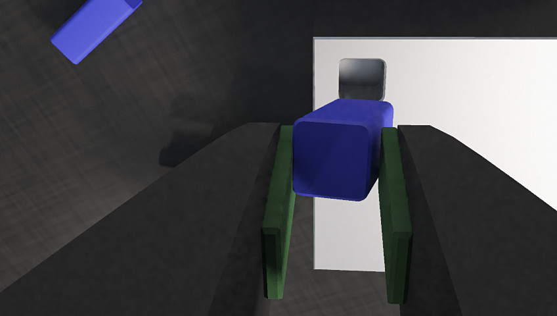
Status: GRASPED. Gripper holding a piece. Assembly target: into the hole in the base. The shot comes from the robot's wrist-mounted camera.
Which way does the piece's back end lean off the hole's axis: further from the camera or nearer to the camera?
nearer
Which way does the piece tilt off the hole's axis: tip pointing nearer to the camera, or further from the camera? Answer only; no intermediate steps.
further
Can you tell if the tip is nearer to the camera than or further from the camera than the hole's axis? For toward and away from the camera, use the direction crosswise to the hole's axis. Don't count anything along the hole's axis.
nearer
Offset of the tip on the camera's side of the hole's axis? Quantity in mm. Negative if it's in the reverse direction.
10.4
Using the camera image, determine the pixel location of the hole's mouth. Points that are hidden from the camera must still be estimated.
(361, 81)
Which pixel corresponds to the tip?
(361, 130)
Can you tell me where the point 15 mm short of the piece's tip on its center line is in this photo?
(345, 145)
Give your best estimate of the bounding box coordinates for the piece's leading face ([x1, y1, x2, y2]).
[331, 100, 391, 161]
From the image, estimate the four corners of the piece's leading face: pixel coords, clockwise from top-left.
(334, 100), (391, 103), (388, 161), (331, 156)
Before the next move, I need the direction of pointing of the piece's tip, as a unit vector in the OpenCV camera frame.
[0.28, -0.19, 0.94]
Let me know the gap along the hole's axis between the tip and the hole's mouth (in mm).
45.7
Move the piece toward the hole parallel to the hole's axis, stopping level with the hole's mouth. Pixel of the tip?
(356, 39)
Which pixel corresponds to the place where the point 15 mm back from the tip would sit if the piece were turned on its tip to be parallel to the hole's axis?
(363, 177)
